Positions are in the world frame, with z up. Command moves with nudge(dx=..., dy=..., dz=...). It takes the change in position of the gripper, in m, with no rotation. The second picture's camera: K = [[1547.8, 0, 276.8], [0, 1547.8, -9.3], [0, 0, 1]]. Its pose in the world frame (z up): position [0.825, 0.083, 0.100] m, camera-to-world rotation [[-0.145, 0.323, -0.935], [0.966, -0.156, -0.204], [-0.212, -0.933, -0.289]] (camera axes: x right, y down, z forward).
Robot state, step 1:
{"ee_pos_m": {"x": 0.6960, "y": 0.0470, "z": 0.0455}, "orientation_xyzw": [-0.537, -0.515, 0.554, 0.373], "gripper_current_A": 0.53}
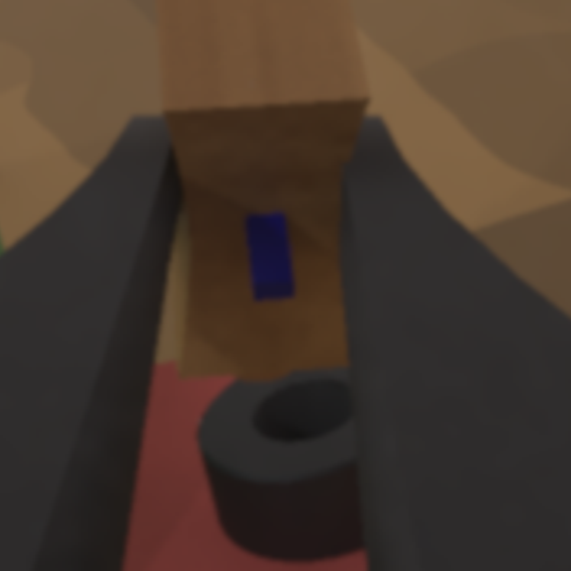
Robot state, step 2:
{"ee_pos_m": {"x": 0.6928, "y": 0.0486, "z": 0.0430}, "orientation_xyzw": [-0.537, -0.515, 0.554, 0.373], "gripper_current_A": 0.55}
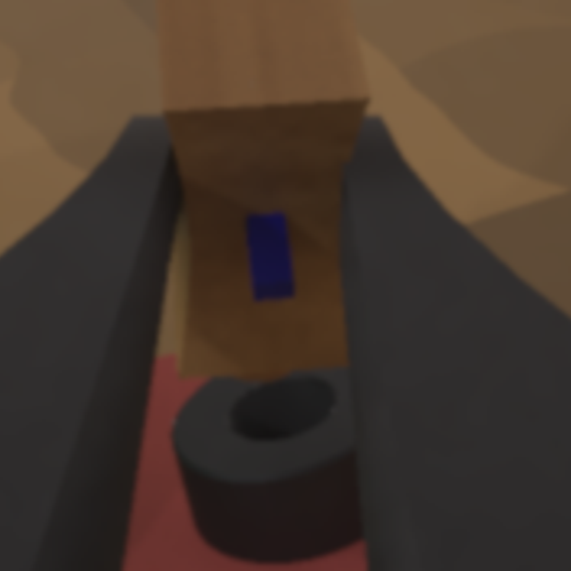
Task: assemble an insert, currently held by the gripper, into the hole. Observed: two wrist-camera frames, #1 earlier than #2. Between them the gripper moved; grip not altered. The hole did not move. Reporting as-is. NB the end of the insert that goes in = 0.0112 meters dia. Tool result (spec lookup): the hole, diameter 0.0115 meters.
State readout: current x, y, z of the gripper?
{"x": 0.6928, "y": 0.0486, "z": 0.0430}

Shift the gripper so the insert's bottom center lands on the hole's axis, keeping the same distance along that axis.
nudge(dx=-0.0032, dy=-0.0002, dz=0.0000)

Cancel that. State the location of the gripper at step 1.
{"x": 0.6960, "y": 0.0470, "z": 0.0455}

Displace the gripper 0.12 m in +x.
nudge(dx=0.1200, dy=0.0000, dz=0.0000)
